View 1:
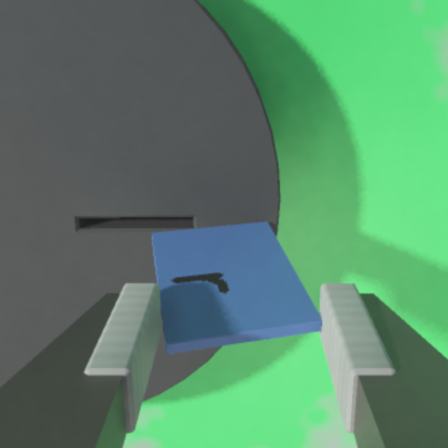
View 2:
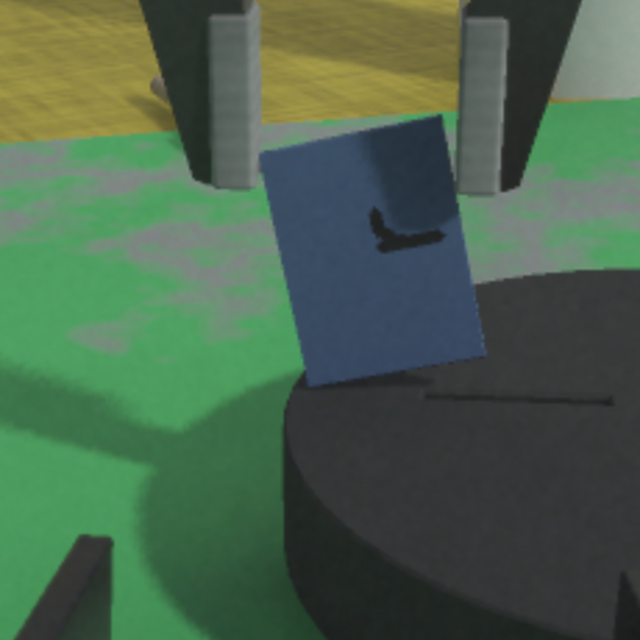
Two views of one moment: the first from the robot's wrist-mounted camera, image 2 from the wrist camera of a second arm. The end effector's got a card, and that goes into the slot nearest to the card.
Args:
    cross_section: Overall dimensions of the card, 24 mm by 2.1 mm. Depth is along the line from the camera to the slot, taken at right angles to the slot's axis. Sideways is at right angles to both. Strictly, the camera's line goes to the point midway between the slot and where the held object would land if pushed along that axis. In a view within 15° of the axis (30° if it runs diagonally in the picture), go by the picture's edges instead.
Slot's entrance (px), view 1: (135, 224)
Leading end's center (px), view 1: (210, 231)
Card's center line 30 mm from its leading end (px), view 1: (244, 328)
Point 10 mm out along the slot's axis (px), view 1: (125, 242)
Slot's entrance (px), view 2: (515, 396)
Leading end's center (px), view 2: (396, 370)
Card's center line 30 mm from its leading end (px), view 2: (352, 149)
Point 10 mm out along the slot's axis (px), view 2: (520, 327)
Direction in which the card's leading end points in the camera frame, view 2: [0.22, 0.92, 0.31]
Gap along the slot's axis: 0.0029 m
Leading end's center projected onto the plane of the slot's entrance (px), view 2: (396, 390)
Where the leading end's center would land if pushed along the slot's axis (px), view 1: (211, 225)
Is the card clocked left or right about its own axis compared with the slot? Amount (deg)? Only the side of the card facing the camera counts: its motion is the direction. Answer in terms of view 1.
Right, 0.3 degrees
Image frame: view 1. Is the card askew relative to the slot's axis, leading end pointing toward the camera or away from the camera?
Toward
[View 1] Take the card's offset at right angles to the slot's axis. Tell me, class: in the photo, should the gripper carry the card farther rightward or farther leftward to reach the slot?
It should carry it farther leftward.
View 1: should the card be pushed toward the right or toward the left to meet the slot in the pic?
toward the left
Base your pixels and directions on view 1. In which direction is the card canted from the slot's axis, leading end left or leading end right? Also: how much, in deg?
Left, 15.0 degrees
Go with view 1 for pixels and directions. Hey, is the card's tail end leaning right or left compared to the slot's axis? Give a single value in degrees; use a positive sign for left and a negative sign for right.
-15.0
